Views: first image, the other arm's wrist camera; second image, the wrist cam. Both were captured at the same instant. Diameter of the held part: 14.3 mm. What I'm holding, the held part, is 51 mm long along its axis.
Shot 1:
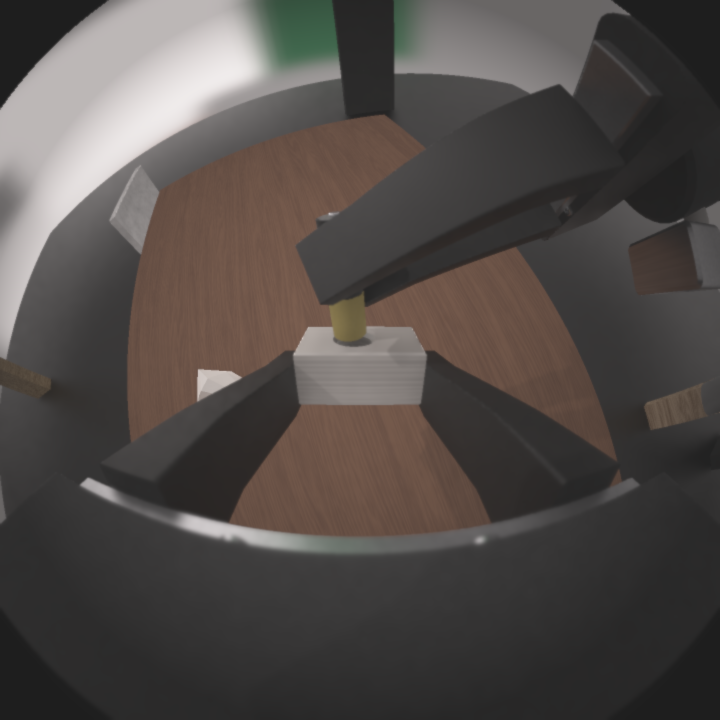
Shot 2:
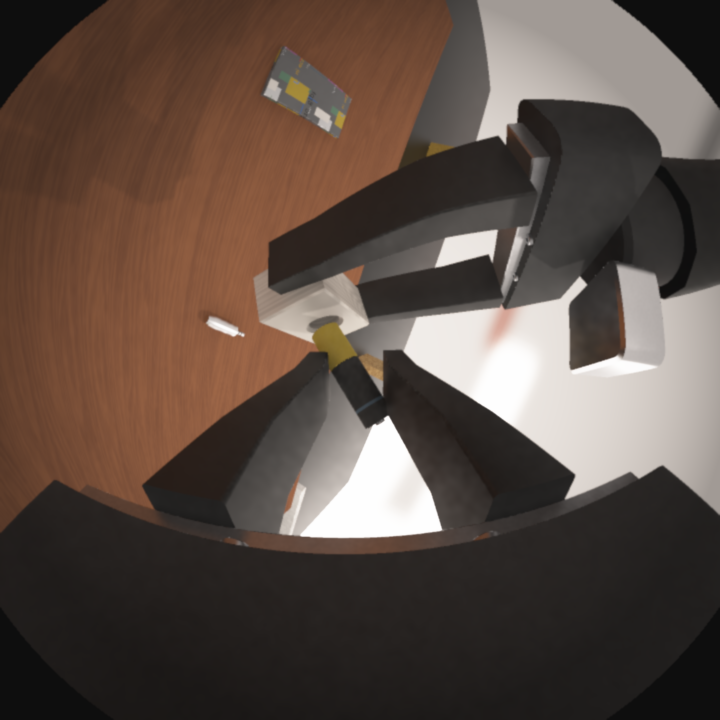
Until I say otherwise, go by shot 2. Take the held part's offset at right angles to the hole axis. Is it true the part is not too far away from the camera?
No
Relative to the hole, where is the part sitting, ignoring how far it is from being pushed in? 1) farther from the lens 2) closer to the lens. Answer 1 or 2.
1
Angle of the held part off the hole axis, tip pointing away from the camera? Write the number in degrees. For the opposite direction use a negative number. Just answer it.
1
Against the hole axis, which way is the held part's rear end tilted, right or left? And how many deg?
right, 15°
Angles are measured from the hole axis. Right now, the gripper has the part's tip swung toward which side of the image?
Left
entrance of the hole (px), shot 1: [354, 338]
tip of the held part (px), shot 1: [350, 332]
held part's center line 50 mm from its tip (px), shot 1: [335, 215]
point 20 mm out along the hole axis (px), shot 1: [353, 292]
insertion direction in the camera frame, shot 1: [0.00, 0.90, 0.43]
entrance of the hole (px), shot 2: [324, 324]
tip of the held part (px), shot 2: [324, 331]
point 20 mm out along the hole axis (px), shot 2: [335, 364]
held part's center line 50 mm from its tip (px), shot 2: [379, 421]
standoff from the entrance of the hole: 0.0021 m
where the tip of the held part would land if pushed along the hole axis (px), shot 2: [323, 327]
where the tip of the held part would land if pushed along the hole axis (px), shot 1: [350, 337]
